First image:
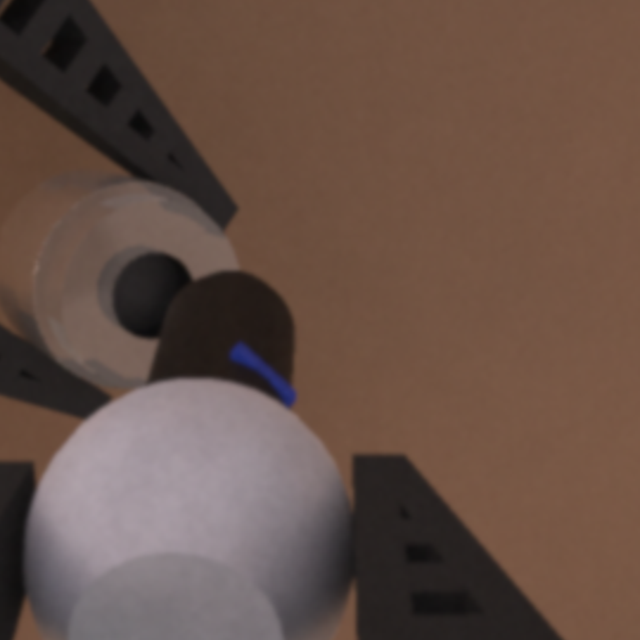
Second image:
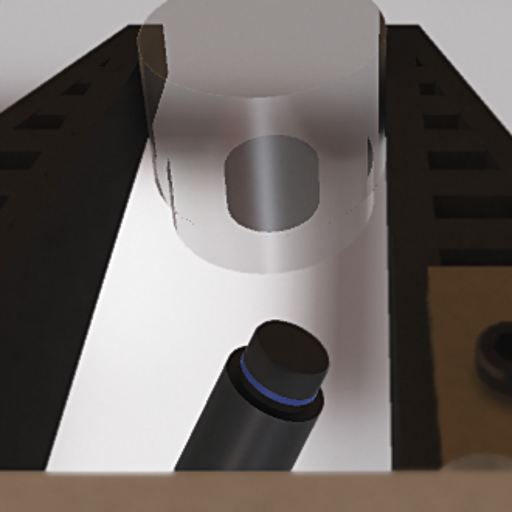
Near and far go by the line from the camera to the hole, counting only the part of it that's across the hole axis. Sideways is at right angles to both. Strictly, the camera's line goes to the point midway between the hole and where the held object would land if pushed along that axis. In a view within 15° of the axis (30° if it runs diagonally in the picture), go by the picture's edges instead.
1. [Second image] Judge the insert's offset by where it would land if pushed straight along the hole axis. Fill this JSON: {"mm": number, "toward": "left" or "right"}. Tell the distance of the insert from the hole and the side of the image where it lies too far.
{"mm": 1.5, "toward": "right"}

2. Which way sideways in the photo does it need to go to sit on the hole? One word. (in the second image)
left

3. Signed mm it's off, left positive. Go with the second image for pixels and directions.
-1.5 mm

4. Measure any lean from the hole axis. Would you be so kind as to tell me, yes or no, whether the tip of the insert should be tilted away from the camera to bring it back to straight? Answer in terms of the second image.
No

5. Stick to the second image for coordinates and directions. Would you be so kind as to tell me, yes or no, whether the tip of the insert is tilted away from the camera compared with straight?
Yes

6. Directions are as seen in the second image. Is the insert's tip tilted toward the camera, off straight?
No.

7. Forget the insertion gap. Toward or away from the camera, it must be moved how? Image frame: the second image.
Away from the camera

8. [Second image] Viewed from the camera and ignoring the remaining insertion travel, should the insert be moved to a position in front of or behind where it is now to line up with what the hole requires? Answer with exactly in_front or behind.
behind

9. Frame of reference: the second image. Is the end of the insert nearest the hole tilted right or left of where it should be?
right

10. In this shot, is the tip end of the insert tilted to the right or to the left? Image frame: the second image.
It's tilted to the right.
